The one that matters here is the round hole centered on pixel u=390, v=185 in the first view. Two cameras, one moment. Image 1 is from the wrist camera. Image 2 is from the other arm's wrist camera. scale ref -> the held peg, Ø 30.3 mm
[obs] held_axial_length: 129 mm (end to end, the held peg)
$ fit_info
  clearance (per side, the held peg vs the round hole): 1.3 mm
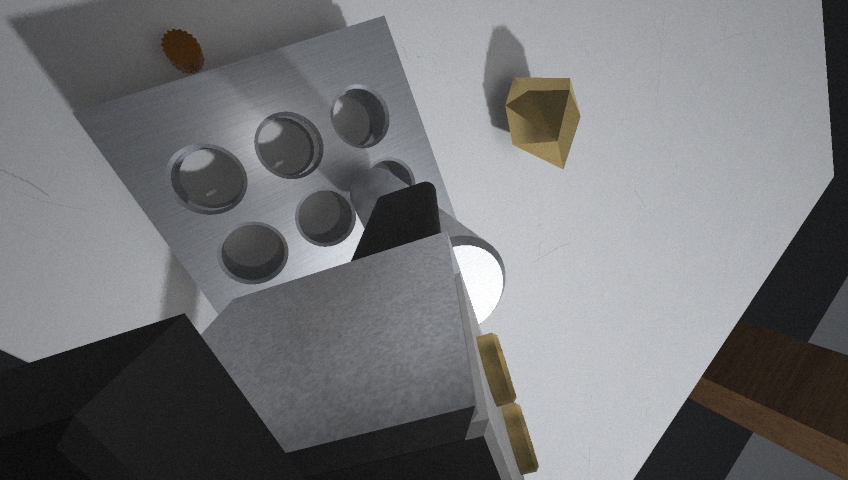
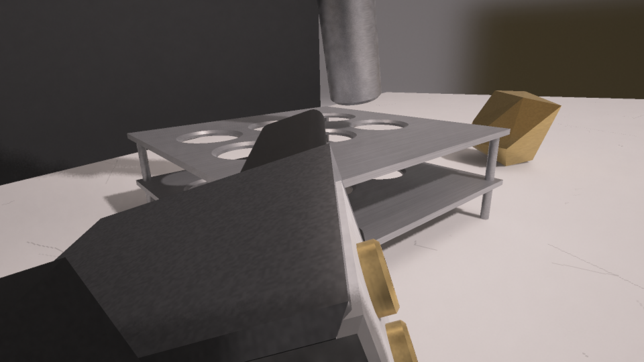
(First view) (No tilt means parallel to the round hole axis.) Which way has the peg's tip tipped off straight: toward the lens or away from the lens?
Away from the lens, by 8.0°.
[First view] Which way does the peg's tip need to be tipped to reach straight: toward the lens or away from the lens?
Toward the lens, by 8.0°.
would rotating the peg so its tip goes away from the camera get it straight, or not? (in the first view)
no
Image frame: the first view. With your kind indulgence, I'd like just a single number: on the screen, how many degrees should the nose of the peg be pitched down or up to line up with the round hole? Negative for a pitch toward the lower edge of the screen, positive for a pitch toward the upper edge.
-8.8°
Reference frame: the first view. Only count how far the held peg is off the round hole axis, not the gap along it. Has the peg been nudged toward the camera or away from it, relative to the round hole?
Toward it
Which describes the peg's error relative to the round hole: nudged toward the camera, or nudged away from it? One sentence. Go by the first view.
It's nudged toward the camera.
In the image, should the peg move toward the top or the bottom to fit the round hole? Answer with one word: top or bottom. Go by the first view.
top
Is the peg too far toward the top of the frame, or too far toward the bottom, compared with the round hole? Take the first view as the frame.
Too far toward the bottom
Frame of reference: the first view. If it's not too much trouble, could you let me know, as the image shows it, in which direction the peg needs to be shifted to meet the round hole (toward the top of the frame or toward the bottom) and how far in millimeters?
Toward the top of the frame, 6.1 mm
